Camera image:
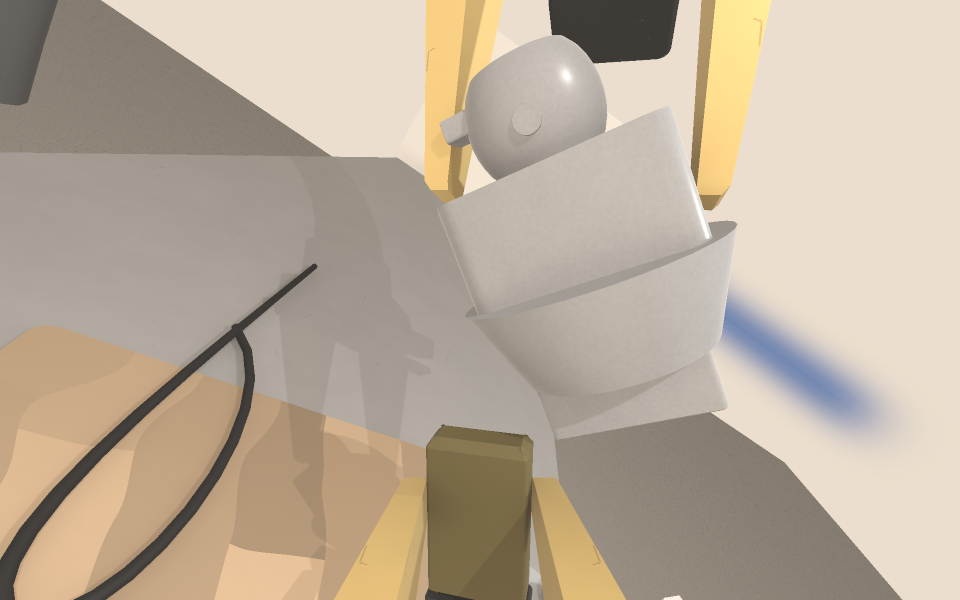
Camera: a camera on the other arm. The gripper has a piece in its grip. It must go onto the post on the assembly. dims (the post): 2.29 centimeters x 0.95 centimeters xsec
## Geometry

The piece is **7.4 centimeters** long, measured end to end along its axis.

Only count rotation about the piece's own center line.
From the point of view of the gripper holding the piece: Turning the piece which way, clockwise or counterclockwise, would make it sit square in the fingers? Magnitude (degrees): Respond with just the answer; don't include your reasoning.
clockwise, 1°
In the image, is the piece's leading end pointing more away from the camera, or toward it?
away
